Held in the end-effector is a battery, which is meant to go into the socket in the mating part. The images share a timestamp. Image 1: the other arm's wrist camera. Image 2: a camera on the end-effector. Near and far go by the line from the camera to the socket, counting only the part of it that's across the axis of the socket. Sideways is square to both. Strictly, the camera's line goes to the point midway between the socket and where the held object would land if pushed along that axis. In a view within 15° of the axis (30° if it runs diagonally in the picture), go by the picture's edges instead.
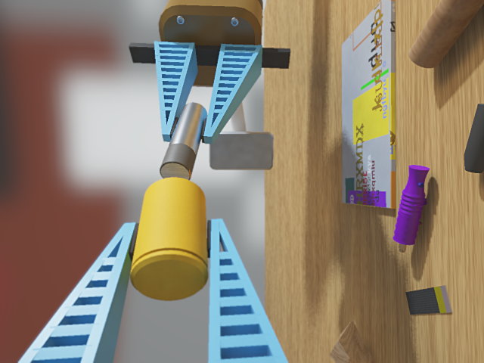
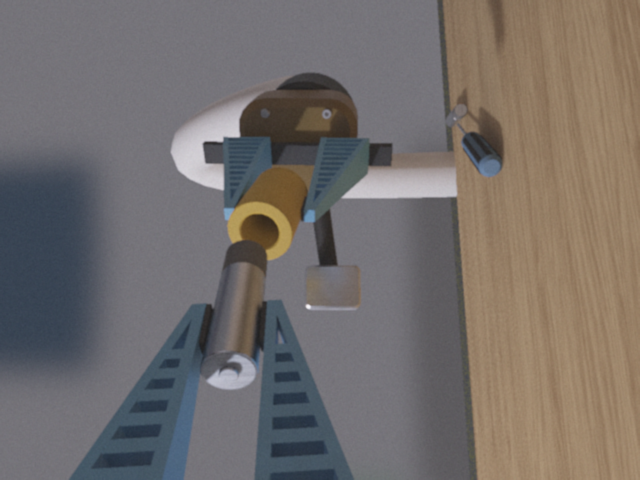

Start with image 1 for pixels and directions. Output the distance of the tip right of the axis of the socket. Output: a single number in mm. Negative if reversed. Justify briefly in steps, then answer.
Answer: Tip at (175, 174), socket at (175, 200)
Gap along the axis ≈ 16.0 mm
Pushed straight in, it lands at (173, 197)
Its miss has a component of 2.1 px left
Scale that way ≈ 2.48 px/mm
Offset = 2.1 / 2.48 = 0.8 mm
Answer: -0.8
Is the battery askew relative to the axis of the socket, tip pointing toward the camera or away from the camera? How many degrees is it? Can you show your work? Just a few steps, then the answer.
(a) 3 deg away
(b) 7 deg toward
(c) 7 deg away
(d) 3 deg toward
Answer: Tip at (175, 174)
50 mm back along its center line: (194, 113)
If it were straight, that would be at (179, 119)
The difference has a component of 9.1 px toward the camera
At about 1.61 px/mm, that's 9.1 / 1.61 = 5.7 mm
Its tail end leans asin(5.7 / 50) = 7° that way, so its tip points away from the camera
Answer: c
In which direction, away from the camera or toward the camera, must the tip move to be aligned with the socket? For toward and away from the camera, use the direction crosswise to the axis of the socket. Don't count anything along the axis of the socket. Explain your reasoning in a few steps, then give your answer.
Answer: Image 1: tip at (175, 174), socket at (175, 200)
Image 2: tip at (246, 256), socket at (259, 231)
Let g be the gap along the axis, d the offset away from image 1's camera, and s the offset to the right in image 1
s ≈ -0.9 mm
In image 1 it looks 11.7 mm out along the axis: 0.67 g - 0.74 d = 11.7
In image 2 it looks 0.2 mm across the axis (right is positive): -0.64 d + 0.76 s = 0.2
Solving: g = 15.9 mm, d = -1.4 mm
Answer: Away
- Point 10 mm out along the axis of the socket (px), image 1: (176, 185)
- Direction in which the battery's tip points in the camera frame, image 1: [-0.07, 0.70, -0.71]
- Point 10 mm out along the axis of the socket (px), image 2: (252, 244)
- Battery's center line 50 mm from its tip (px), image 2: (229, 372)
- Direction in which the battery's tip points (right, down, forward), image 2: [-0.06, -0.55, 0.84]
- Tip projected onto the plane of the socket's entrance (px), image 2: (258, 235)
